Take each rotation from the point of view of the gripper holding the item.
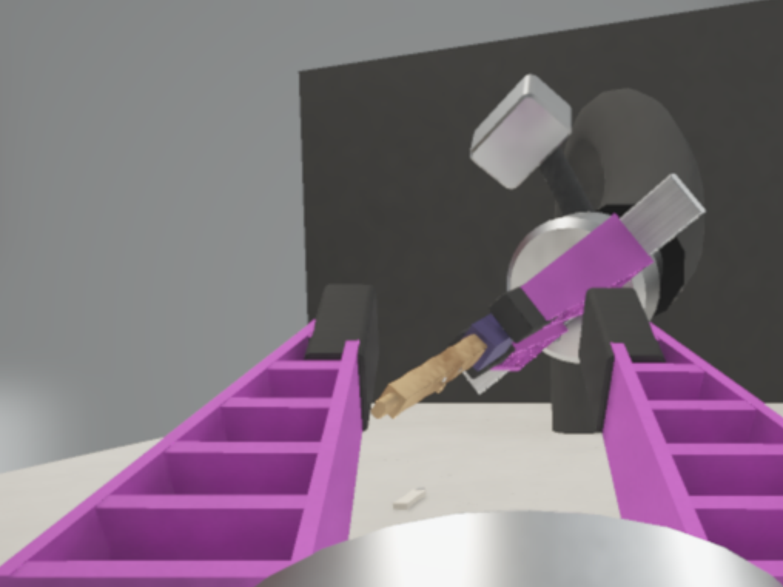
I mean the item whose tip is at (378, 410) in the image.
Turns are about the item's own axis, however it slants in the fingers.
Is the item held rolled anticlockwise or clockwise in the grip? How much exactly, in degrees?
11° clockwise

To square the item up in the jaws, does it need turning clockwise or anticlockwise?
anticlockwise
